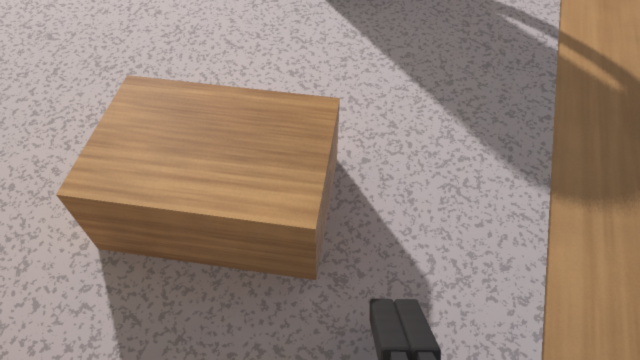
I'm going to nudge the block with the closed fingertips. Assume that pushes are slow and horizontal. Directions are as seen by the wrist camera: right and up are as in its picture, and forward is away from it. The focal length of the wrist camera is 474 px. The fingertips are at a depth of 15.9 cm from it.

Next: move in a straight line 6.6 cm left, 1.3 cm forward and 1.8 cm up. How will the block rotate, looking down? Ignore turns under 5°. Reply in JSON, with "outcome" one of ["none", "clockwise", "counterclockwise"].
{"outcome": "none"}

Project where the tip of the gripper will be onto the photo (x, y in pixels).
(207, 250)
